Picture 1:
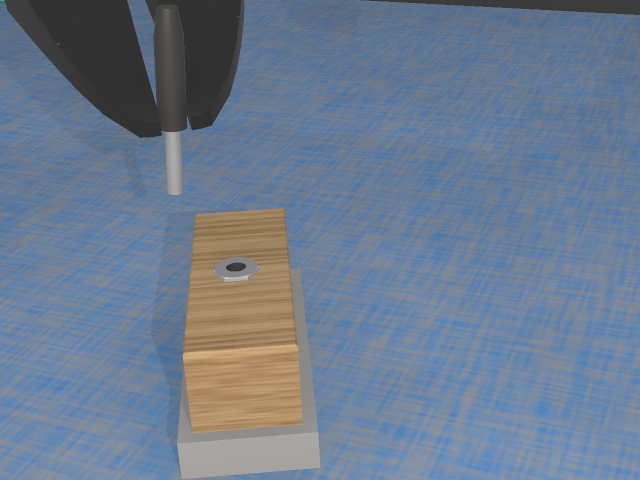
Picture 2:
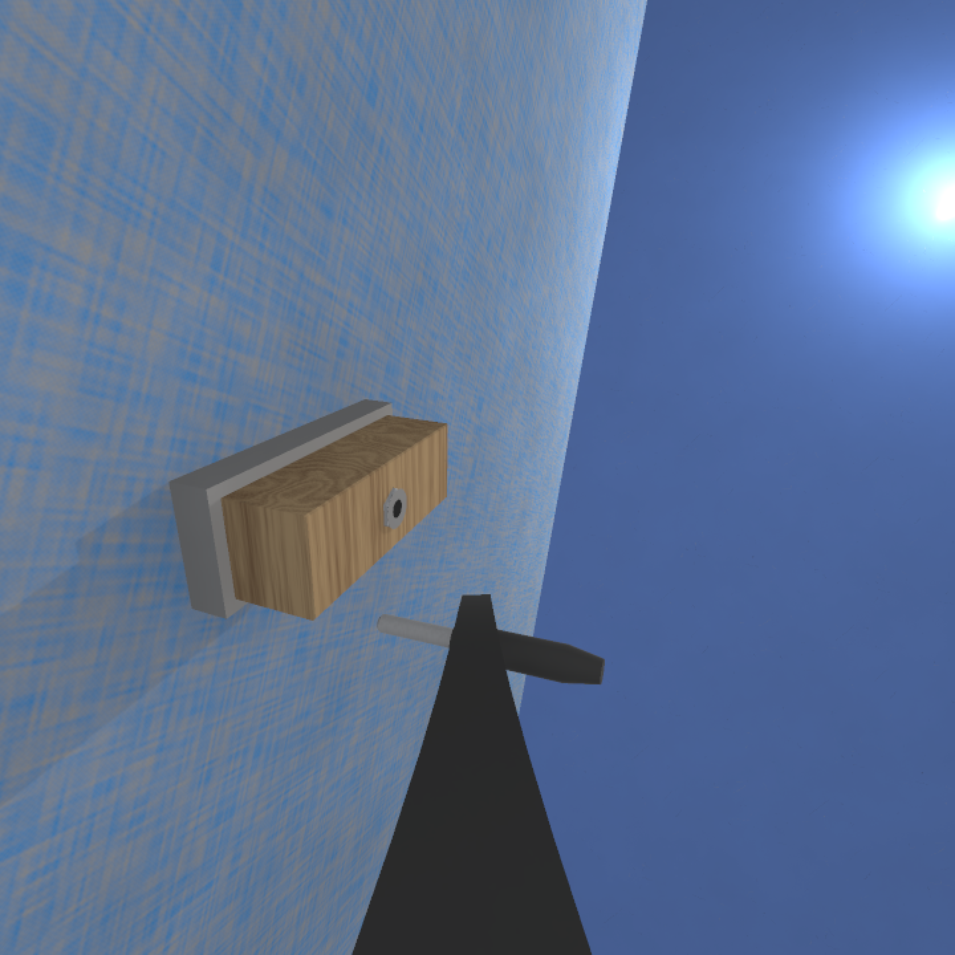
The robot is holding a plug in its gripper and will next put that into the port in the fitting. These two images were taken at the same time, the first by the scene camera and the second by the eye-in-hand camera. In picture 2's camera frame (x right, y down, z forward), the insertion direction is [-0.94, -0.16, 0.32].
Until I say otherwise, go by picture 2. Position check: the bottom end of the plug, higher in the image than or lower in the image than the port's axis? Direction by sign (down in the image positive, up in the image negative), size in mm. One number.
26.3
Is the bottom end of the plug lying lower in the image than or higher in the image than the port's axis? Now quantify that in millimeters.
lower, 26.3 mm
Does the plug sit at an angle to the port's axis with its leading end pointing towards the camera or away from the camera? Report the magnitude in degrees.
away, 3°
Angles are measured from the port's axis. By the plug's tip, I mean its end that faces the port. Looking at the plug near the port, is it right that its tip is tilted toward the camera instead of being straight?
No
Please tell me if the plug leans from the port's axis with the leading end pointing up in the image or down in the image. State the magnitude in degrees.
down, 3°
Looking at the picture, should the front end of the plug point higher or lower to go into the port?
higher
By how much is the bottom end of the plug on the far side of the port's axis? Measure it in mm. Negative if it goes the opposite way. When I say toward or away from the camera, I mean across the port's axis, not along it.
-12.7
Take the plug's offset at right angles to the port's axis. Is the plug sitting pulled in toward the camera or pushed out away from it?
Pulled in toward the camera, 12.7 mm.
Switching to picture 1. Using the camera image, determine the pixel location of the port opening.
(236, 267)
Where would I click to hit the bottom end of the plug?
(175, 194)
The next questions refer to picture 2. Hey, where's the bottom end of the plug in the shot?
(380, 622)
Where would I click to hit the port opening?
(397, 508)
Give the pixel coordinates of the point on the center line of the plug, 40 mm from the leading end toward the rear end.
(561, 662)
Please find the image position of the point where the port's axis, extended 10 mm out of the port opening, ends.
(433, 515)
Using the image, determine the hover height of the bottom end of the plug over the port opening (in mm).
9.0 mm
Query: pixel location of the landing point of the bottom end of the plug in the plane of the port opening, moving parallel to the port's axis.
(344, 612)
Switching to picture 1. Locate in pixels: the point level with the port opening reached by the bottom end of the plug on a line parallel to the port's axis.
(179, 225)
